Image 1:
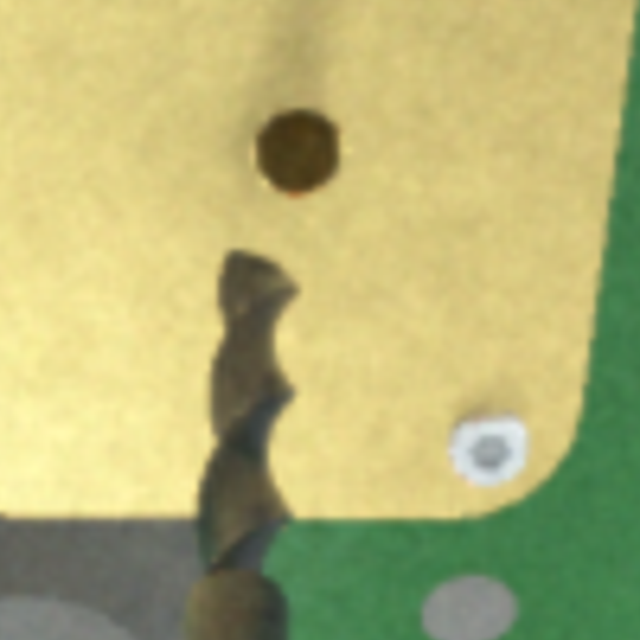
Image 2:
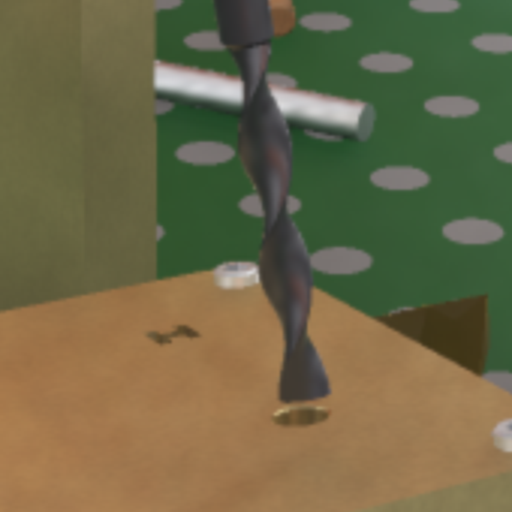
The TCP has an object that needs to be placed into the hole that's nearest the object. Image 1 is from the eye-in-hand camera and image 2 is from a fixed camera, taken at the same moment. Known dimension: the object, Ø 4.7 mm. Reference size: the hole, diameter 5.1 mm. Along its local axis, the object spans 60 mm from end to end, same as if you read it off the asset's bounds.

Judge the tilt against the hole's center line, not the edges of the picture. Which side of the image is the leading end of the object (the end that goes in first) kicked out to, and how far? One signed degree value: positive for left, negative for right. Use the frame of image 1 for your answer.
-6°
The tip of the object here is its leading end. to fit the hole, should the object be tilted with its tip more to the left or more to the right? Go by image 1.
left
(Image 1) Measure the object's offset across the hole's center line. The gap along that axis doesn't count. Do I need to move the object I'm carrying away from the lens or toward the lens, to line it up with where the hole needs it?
I need to move it toward the lens.
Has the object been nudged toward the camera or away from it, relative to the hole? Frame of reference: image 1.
Away from it
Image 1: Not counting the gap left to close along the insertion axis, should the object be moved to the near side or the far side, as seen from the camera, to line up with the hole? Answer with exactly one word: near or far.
near
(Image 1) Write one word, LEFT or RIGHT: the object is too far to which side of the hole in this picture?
LEFT
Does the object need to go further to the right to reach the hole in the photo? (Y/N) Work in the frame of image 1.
Y
